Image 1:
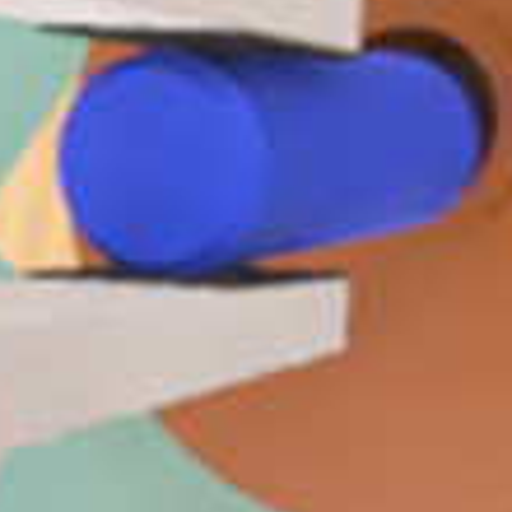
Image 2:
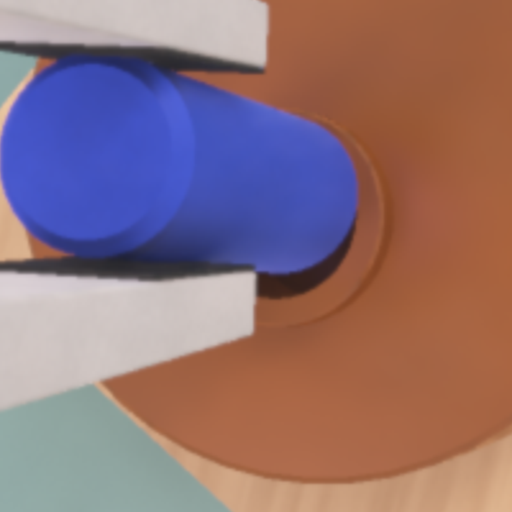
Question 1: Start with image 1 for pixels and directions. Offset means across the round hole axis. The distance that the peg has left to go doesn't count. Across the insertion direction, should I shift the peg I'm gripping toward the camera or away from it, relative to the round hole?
I should shift it toward the camera.
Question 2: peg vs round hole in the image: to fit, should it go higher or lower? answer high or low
high
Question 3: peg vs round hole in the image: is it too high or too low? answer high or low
low
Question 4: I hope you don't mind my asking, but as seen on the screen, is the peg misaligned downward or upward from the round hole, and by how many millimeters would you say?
Downward, 2 mm
